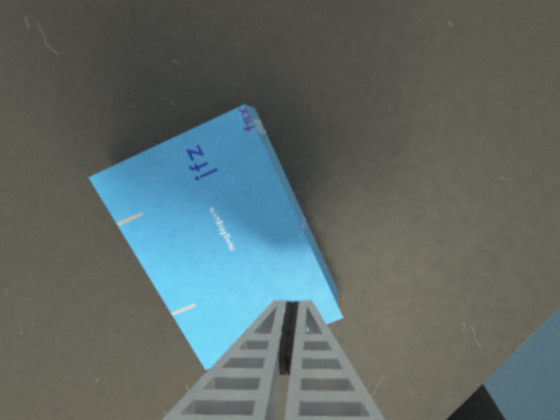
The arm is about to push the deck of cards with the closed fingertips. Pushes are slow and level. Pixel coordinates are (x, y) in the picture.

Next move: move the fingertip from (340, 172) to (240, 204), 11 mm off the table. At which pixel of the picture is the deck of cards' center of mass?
(229, 244)

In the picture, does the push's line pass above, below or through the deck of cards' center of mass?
Above it

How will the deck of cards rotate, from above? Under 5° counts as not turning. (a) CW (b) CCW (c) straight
b
